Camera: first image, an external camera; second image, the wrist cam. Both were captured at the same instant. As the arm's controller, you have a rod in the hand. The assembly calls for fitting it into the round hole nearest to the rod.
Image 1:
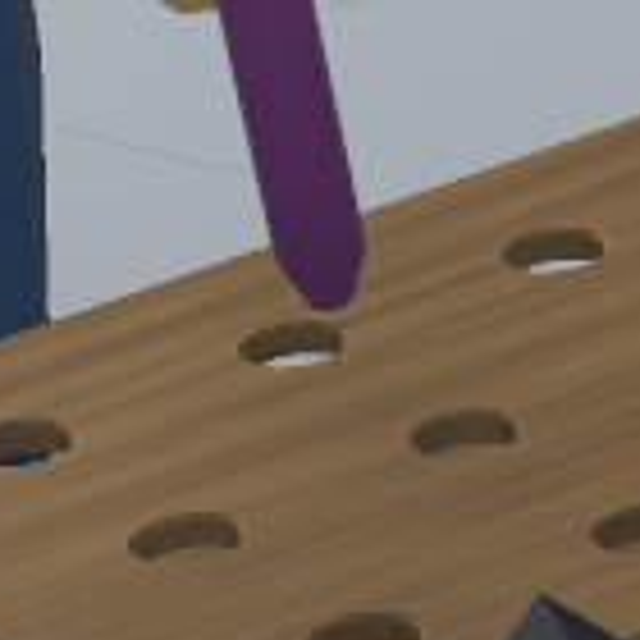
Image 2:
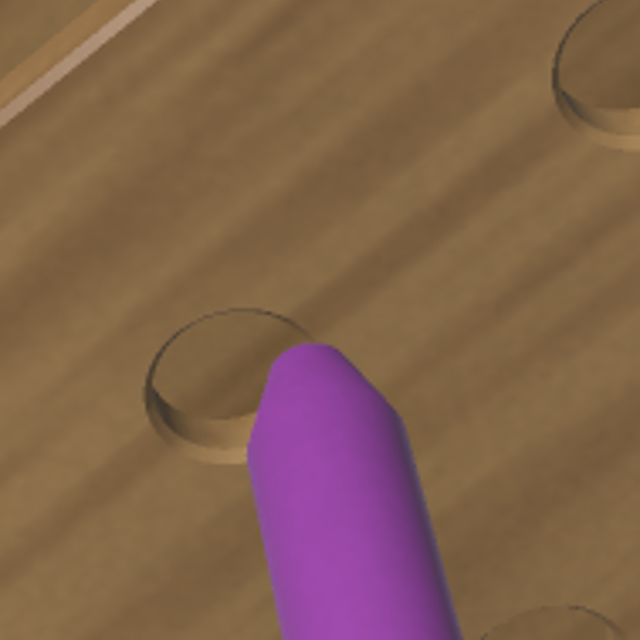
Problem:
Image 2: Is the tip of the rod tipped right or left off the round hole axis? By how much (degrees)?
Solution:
right, 3°
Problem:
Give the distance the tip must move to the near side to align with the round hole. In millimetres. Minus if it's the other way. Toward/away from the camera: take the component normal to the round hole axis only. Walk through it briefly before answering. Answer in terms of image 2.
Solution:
Image 2: tip at [309, 372], round hole at [236, 387]
Image 1: tip at [331, 298], round hole at [294, 343]
Let g be the gap along the axis, d the offset away from image 2's camera, and s the offset to the right in image 2
s ≈ 3.2 mm
In image 2 it looks 0.2 mm out along the axis: 0.64 g + 0.77 d - 0.02 s = 0.2
In image 1 it looks 2.8 mm out along the axis: 0.92 g - 0.39 d + 0.02 s = 2.8
Solving: g = 2.3 mm, d = -1.6 mm
Final answer: -1.6
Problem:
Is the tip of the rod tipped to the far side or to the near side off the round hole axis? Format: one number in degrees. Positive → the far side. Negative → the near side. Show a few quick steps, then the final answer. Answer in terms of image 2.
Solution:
Tip at [309, 372]
10 mm back along its center line: [355, 568]
If it were straight, that would be at [362, 539]
The difference has a component of 27.4 px to the far side
At about 20.3 px/mm, that's 27.4 / 20.3 = 1.3 mm
Its rear end leans asin(1.3 / 10) = 7° that way, so its tip points to the near side
Final answer: -7
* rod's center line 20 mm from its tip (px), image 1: [277, 56]
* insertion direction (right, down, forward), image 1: [0.06, 0.84, 0.54]
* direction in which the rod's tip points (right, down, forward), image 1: [0.07, 0.76, 0.65]
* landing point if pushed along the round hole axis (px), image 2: [298, 337]
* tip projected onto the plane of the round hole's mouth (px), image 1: [336, 328]
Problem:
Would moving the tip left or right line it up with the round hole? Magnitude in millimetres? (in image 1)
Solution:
left, 3.1 mm
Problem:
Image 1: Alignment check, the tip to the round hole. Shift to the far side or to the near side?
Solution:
near side
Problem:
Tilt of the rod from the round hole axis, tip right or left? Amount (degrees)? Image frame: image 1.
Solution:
right, 3°
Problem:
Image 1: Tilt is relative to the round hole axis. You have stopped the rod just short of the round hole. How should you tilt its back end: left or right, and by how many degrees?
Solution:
Right, 3°
